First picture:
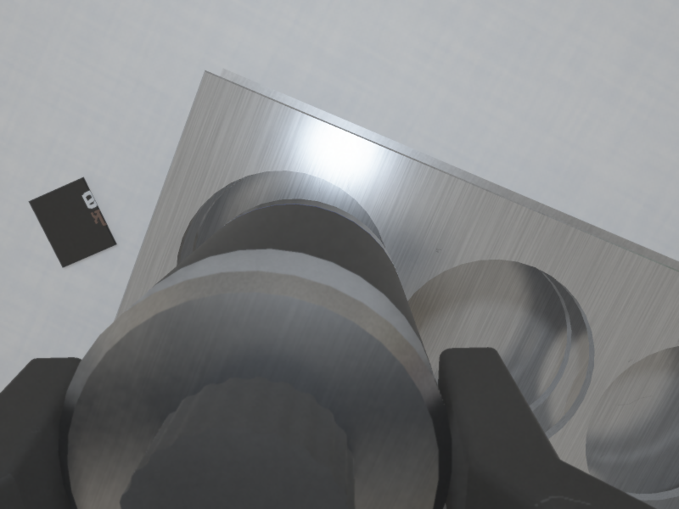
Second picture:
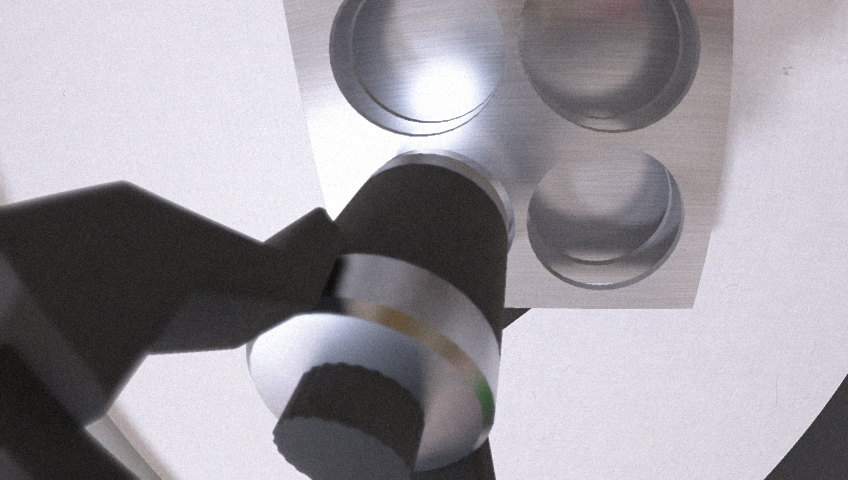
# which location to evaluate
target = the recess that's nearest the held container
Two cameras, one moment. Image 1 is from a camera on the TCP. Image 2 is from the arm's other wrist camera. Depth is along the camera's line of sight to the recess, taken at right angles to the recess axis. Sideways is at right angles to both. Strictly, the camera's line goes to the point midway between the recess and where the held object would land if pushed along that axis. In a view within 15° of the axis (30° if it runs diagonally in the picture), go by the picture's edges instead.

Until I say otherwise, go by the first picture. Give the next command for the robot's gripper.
Swing the held container's rear end 2° up in the image, pivoting on its leading end. Move the held container 4.4 mm left and 3.1 mm up in the image. Then push it straight in.
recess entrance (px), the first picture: (282, 278)
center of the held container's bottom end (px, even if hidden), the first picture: (296, 300)
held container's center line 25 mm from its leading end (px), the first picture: (287, 337)
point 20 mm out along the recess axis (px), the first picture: (273, 297)
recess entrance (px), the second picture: (435, 223)
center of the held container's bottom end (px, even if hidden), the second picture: (430, 225)
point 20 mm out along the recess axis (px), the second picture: (422, 255)
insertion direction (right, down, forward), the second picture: [0.22, -0.52, 0.83]
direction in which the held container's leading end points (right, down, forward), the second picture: [0.18, -0.51, 0.84]
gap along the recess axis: 11.0 mm
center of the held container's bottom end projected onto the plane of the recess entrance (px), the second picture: (437, 209)
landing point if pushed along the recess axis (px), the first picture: (300, 290)
